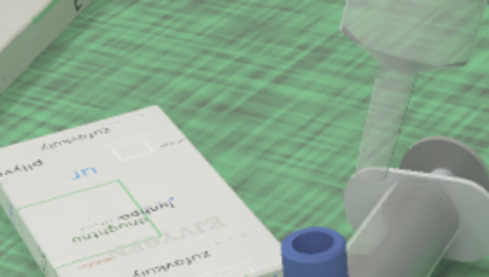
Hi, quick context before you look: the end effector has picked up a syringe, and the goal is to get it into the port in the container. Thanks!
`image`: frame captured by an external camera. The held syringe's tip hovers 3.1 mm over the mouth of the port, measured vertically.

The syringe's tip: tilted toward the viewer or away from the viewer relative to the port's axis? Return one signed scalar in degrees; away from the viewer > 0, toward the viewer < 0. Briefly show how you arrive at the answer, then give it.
If it were straight, the syringe would be seen about 61° from end-on
It's seen about 74° from end-on
Its top leans 74 - 61 = 13° away from the viewer, so its tip points toward the viewer
=> -13
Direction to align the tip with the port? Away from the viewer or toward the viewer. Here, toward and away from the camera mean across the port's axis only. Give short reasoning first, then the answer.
Tip at (370, 176), port at (312, 242)
Gap along the axis ≈ 3.1 mm
Pushed straight in, it lands at (371, 195)
Its miss has a component of 42.1 px away from the viewer
Scale that way ≈ 3.73 px/mm
Offset = 42.1 / 3.73 = 11.3 mm
=> Toward
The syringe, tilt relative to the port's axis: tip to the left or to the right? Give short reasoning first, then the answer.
Tip at (370, 176)
20 mm back along its center line: (407, 36)
If it were straight, that would be at (361, 43)
The difference has a component of 47.0 px to the right
At about 7.5 px/mm, that's 47.0 / 7.5 = 6.3 mm
Its top leans asin(6.3 / 20) = 18° that way, so its tip points to the left
=> Left
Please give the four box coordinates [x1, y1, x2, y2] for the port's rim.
[291, 231, 334, 254]
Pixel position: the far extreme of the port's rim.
(312, 231)
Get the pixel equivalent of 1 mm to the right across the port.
7.4
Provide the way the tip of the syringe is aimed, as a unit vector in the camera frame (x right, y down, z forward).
[-0.23, 0.88, 0.41]
